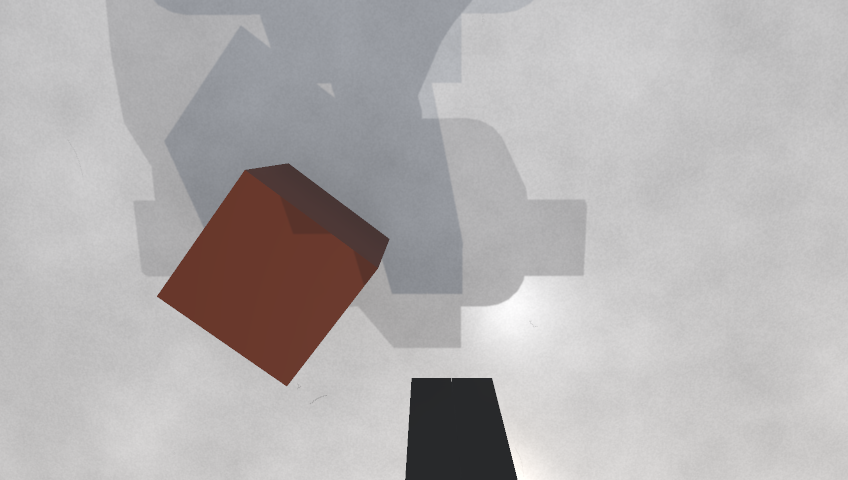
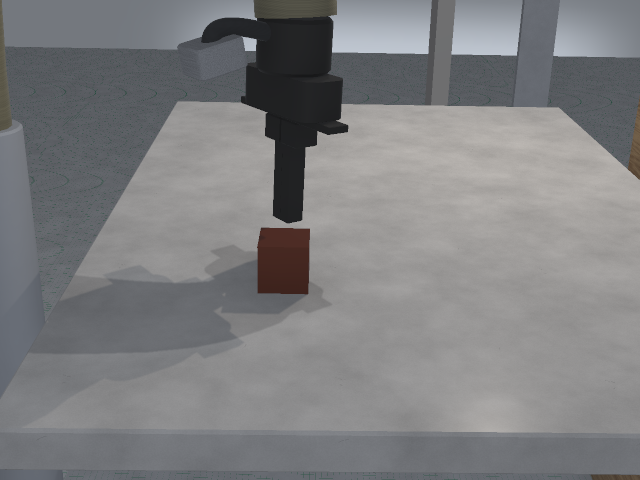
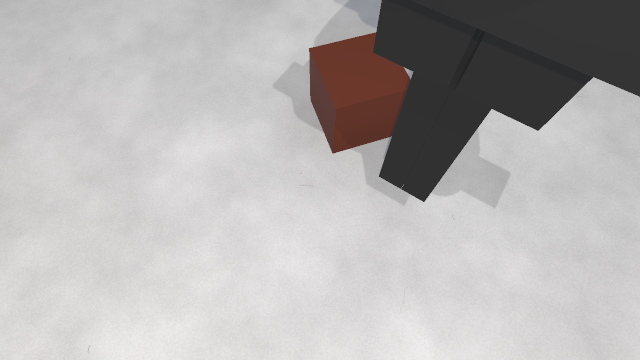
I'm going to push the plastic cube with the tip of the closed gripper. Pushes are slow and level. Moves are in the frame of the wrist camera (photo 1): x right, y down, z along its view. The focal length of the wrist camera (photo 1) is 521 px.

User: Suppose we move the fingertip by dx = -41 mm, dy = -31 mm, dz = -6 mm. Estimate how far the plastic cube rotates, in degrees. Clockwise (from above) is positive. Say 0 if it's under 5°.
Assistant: 0

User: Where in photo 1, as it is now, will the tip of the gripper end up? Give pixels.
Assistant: (295, 291)

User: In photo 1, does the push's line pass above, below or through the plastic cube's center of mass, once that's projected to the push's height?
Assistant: Through it
